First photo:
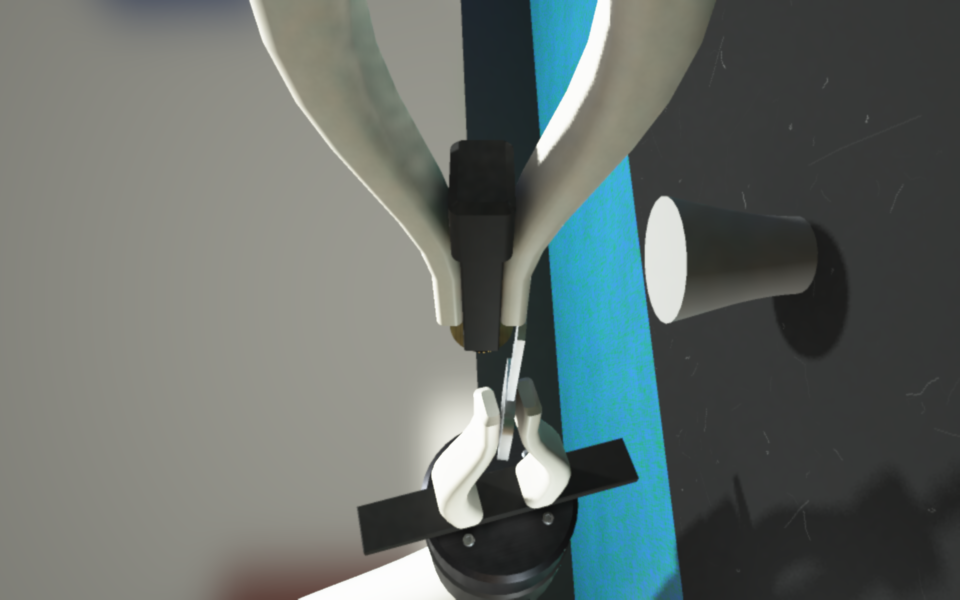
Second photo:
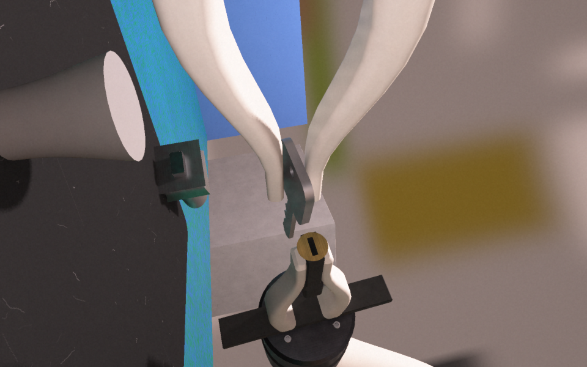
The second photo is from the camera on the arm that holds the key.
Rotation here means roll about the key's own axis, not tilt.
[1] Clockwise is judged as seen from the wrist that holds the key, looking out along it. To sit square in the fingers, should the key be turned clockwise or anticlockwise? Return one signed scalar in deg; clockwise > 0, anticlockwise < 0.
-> 20
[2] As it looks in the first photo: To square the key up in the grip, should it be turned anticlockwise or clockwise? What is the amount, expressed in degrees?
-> Anticlockwise, 20°
